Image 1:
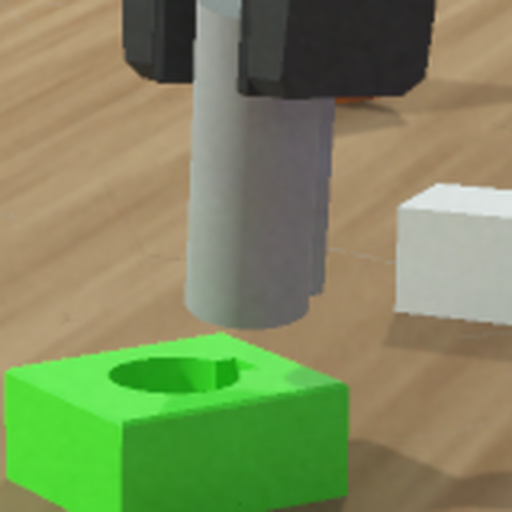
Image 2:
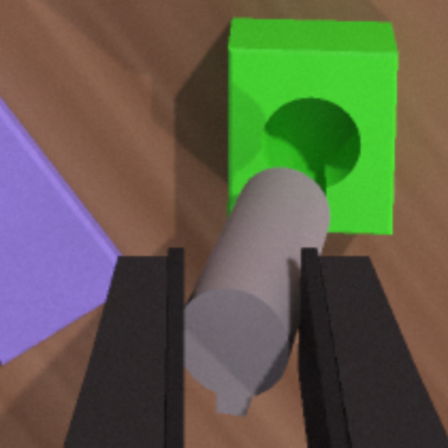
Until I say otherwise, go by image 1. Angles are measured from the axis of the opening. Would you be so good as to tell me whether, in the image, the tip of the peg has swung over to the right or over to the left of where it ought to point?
It has swung 1.7° over to the left.
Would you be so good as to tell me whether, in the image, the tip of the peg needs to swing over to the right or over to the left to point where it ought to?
It needs to swing 1.7° over to the right.
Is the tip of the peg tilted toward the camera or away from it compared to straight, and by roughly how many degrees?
Away from the camera, 9.9°
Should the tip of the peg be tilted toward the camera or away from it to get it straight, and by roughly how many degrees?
Toward the camera, 9.9°
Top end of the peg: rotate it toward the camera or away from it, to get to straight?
Away
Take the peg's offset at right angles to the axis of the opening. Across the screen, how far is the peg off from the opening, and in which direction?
6.1 mm to the right
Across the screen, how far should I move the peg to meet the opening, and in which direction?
6.1 mm to the left
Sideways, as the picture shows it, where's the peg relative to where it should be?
Too far right
